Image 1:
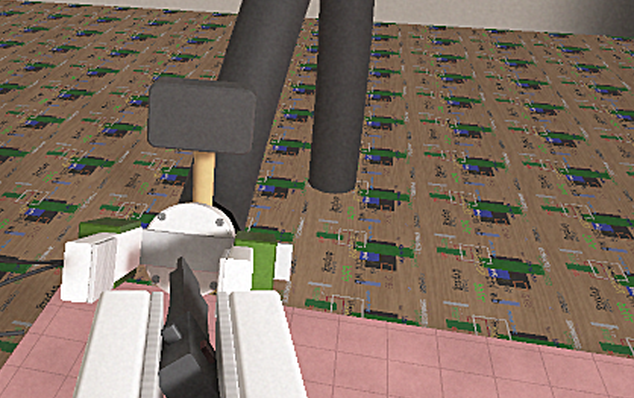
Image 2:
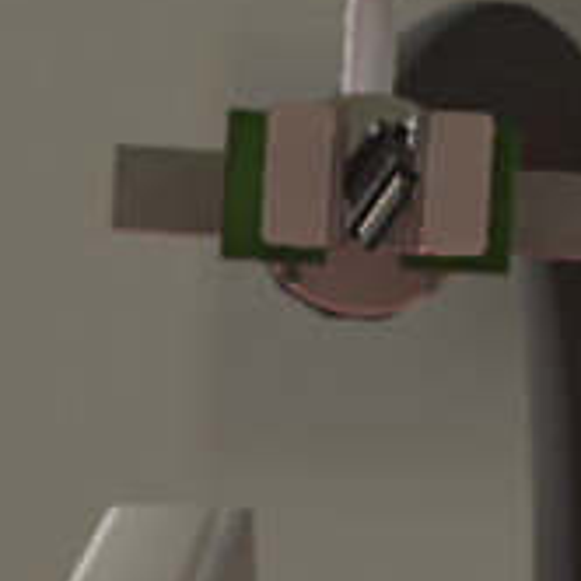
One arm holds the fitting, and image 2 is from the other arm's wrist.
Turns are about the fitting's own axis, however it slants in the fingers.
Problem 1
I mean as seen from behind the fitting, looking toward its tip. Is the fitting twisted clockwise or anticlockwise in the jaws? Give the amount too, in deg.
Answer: Anticlockwise, 31.2 degrees
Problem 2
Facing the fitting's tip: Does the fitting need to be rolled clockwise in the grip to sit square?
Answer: No
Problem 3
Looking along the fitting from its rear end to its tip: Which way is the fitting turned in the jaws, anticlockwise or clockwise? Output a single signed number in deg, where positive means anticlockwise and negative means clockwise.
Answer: 31.2
